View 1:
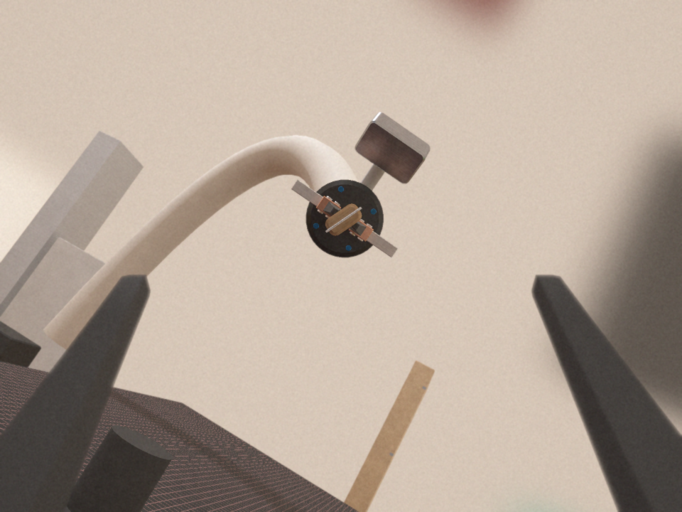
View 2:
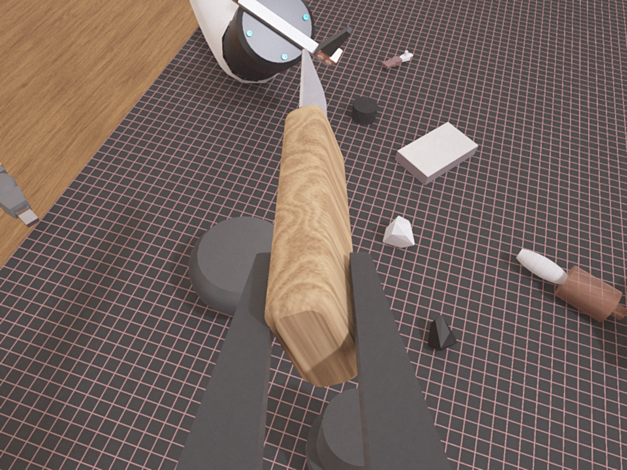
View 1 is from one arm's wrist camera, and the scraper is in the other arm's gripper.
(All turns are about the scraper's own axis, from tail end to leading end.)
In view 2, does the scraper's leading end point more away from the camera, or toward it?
away

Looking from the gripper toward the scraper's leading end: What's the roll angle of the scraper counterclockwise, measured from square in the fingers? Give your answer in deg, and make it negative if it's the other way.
+21

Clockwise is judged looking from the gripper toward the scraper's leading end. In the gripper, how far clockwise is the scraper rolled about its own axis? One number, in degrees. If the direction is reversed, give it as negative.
-21

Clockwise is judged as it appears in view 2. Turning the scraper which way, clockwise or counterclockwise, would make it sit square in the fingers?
clockwise

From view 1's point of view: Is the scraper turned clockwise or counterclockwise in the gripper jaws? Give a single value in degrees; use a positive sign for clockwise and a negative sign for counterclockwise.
+21

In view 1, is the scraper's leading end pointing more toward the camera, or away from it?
toward
